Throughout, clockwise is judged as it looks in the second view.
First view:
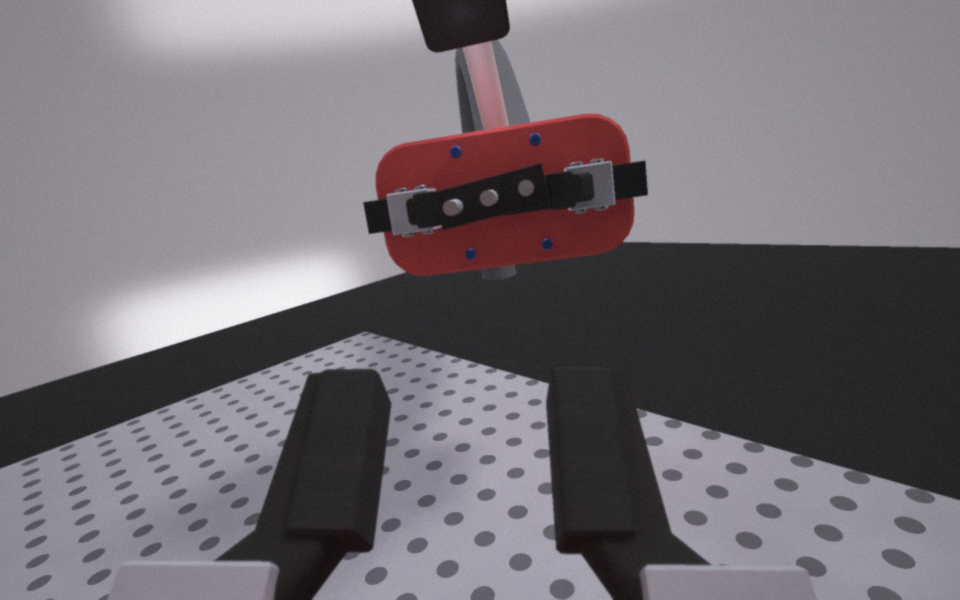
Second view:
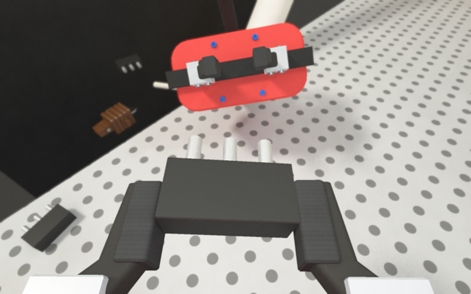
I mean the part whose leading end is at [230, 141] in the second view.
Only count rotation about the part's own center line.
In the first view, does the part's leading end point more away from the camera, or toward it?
Toward

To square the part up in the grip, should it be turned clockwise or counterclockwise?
Counterclockwise

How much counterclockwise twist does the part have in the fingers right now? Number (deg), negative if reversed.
-7
